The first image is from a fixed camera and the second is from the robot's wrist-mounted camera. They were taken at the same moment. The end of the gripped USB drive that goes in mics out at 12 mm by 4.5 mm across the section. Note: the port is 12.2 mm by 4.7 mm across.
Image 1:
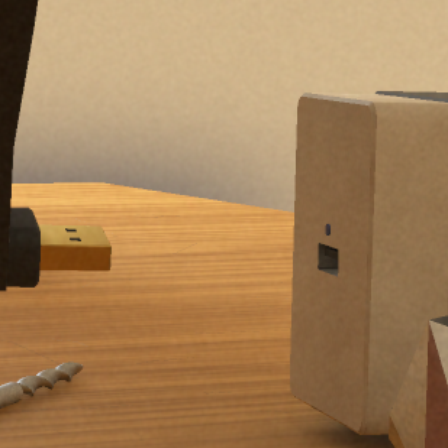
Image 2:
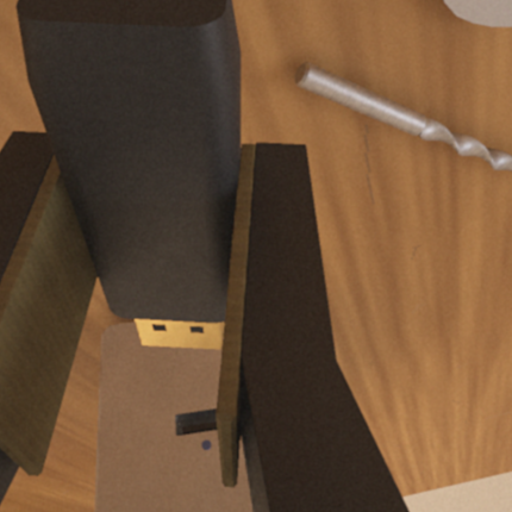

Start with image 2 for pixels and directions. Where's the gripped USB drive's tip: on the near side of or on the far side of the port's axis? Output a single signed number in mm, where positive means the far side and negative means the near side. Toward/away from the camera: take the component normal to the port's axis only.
-2
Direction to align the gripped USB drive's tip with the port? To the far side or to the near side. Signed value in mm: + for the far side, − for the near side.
2
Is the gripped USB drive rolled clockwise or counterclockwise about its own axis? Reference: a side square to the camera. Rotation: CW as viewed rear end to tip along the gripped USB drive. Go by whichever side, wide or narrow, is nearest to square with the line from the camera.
clockwise
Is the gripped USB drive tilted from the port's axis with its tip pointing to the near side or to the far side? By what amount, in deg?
far side, 1.1 deg
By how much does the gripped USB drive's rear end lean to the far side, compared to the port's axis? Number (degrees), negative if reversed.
-1.1
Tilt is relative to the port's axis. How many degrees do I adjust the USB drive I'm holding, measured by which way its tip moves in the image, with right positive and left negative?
3.0°
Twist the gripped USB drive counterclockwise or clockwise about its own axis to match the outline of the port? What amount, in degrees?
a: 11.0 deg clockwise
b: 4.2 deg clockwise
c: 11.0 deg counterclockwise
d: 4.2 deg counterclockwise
c
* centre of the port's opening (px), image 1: (328, 259)
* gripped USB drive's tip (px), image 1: (106, 248)
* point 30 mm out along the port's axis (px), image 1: (158, 259)
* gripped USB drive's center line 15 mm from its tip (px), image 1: (16, 246)
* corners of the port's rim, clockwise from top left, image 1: (318, 242), (338, 249), (338, 276), (317, 269)
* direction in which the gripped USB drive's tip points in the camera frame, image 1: [0.97, 0.00, 0.23]
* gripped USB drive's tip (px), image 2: (183, 334)
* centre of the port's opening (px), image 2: (204, 420)
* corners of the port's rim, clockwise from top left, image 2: (174, 414), (231, 405), (234, 427), (176, 436)
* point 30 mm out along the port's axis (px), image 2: (184, 352)
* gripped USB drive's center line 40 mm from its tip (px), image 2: (147, 118)
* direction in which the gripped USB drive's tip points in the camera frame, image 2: [-0.02, 0.62, 0.78]
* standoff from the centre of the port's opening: 39 mm
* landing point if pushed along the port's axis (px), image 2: (209, 428)
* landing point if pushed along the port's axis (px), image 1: (326, 248)
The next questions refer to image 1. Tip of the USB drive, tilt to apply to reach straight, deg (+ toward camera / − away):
-3.1°
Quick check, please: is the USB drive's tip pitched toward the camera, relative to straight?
Yes
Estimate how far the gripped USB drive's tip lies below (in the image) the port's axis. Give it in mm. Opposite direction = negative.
-2
